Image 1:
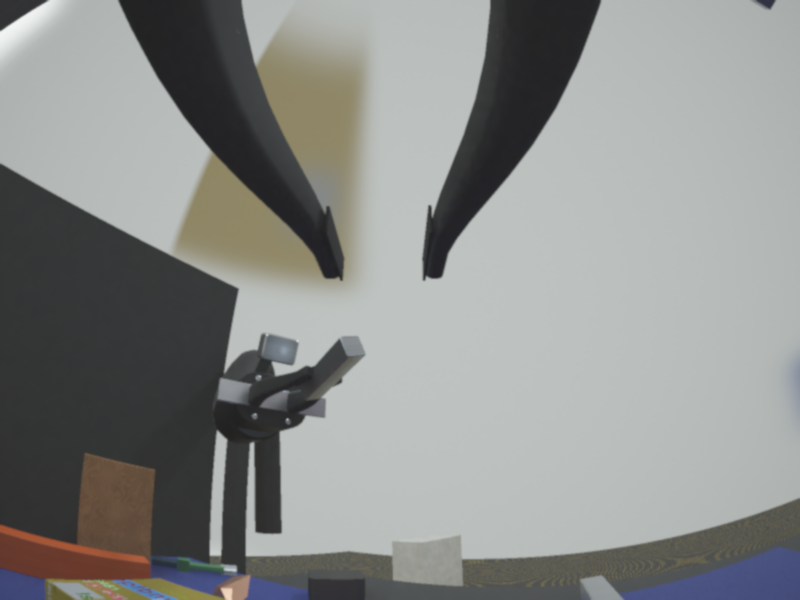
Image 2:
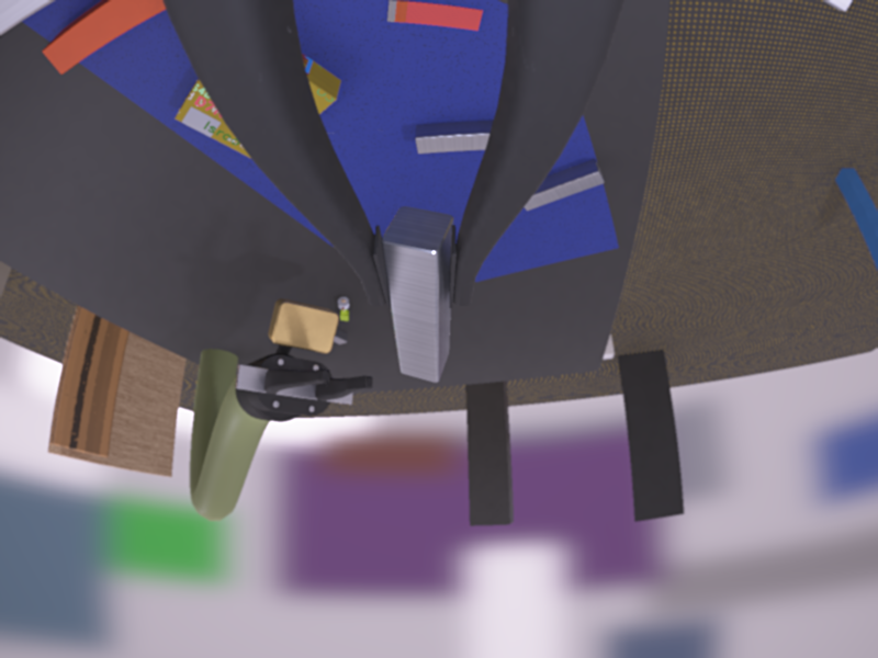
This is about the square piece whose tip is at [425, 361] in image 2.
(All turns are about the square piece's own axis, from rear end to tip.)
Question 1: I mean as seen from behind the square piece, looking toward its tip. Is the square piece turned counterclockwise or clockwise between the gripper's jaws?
clockwise
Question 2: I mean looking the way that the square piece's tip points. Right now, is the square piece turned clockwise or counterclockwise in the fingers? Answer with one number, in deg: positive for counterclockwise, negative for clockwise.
-17
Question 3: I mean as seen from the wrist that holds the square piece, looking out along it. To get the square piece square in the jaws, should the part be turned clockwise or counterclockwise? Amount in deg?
counterclockwise, 17 degrees
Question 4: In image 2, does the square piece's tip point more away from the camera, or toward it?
away
